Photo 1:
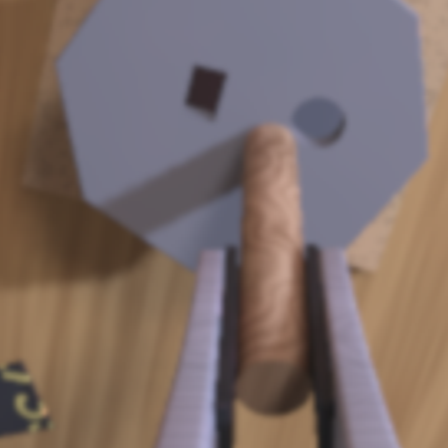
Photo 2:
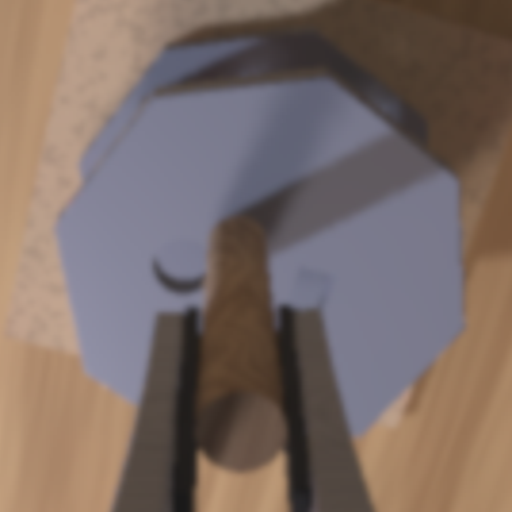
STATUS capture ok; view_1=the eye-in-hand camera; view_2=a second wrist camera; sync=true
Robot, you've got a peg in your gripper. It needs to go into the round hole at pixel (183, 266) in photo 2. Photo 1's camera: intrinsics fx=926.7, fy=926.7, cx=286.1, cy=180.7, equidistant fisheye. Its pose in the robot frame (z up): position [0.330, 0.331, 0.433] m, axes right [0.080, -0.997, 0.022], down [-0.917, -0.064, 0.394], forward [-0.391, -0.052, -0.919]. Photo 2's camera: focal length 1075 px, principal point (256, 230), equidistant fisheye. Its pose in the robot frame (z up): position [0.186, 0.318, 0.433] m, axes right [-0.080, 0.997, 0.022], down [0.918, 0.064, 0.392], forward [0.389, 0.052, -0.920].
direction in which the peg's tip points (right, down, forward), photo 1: [-0.02, -0.49, 0.87]
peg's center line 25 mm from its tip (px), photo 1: (271, 210)
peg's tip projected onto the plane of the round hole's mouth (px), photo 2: (237, 242)
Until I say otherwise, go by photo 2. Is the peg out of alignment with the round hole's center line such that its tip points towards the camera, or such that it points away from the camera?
away
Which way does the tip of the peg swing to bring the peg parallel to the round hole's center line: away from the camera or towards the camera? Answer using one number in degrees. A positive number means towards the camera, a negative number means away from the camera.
6.3
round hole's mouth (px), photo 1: (318, 123)
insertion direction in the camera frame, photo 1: [-0.02, -0.39, 0.92]
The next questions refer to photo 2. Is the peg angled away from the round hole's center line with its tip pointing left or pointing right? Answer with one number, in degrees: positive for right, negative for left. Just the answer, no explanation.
0.4
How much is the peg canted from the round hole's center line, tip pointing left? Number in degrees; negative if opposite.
-0.4
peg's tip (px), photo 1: (269, 146)
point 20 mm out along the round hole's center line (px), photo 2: (178, 318)
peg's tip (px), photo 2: (237, 243)
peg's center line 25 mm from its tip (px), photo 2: (238, 292)
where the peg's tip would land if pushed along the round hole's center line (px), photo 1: (269, 145)
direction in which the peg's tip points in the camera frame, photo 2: [-0.02, -0.29, 0.96]
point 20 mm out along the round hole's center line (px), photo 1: (324, 160)
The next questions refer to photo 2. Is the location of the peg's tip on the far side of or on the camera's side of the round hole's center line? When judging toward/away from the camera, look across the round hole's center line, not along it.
camera's side
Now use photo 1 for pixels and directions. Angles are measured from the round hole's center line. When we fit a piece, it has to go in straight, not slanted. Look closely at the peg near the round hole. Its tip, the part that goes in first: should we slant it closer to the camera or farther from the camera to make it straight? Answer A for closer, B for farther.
B
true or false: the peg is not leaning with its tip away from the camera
true
